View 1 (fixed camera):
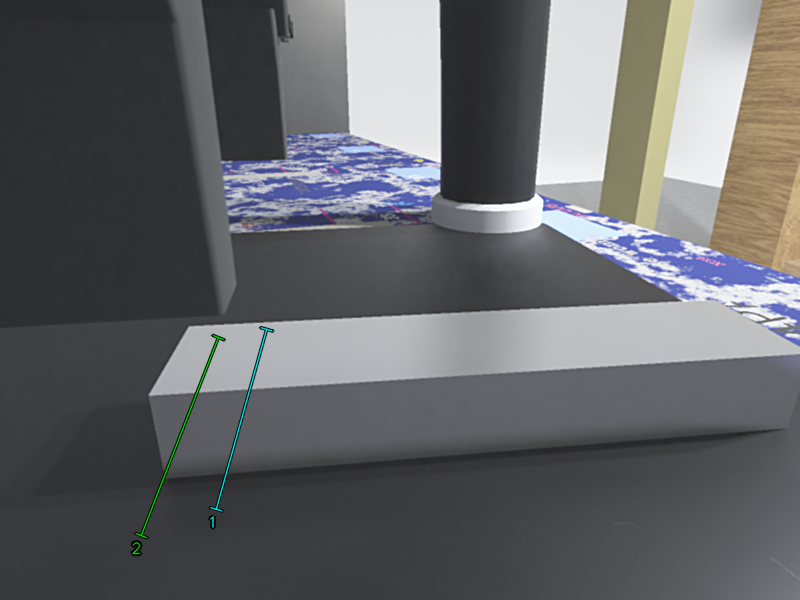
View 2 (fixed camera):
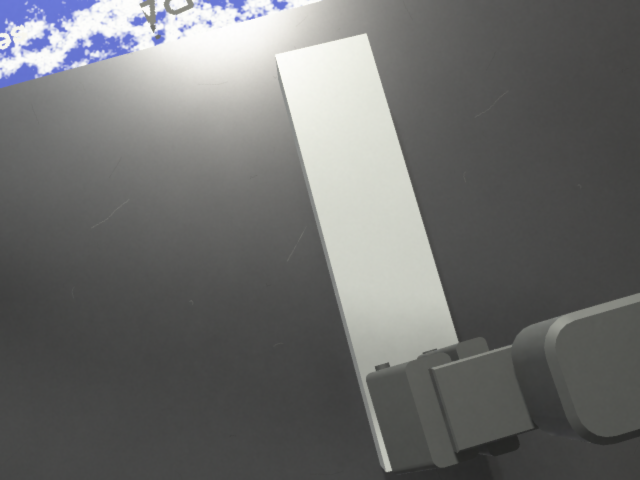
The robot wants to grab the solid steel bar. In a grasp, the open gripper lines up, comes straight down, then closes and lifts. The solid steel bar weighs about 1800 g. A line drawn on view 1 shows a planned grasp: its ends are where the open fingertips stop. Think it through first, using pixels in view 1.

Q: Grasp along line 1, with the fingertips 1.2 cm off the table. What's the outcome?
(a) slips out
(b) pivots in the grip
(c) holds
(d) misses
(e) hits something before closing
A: Open fingertips: (266, 329) and (216, 509)
Way in: clear.
The fingers overlap it by 1.5 cm from their tips.
Width at the pads: 4.4 cm
Once gripped, the pads press on it head-on.
Weight: about 1800 g
Center of mass: (480, 376), 7.6 cm horizontally from the middle of where it's gripped
That's more twist than the pads can resist.
Answer: b
